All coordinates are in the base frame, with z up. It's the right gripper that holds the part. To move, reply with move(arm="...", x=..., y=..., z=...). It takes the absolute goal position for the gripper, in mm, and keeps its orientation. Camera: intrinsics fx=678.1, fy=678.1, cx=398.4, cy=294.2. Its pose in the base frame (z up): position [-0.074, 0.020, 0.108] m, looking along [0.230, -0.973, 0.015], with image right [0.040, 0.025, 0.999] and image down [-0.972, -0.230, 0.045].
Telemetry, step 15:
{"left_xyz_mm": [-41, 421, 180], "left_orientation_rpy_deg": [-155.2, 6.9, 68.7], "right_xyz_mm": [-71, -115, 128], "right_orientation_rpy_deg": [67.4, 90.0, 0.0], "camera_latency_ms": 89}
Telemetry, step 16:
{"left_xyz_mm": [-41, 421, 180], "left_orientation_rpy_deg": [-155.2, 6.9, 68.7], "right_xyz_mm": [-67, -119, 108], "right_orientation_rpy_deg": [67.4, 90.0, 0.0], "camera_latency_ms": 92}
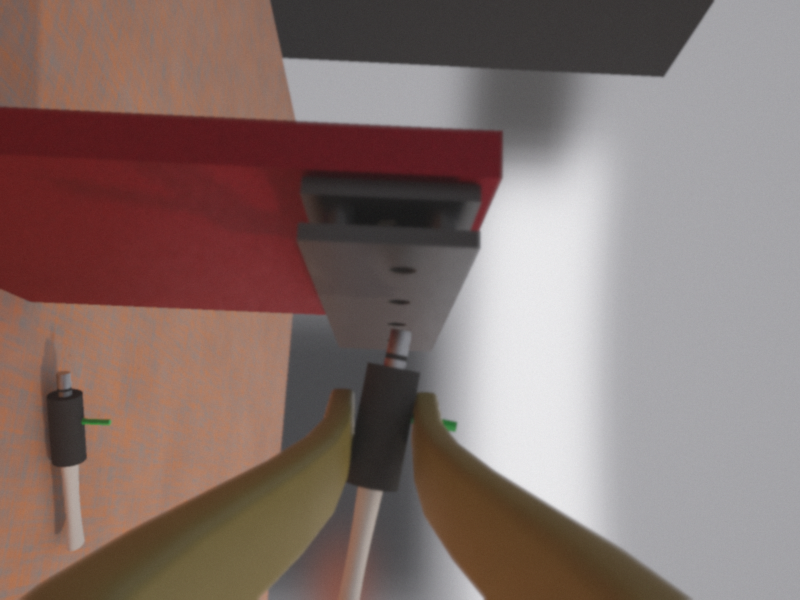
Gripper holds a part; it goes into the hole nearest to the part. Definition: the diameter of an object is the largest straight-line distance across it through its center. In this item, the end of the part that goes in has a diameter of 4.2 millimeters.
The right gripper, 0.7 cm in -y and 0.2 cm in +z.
move(arm="right", x=-67, y=-126, z=110)
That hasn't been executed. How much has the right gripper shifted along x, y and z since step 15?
[4, -4, -20]
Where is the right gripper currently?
[-67, -119, 108]
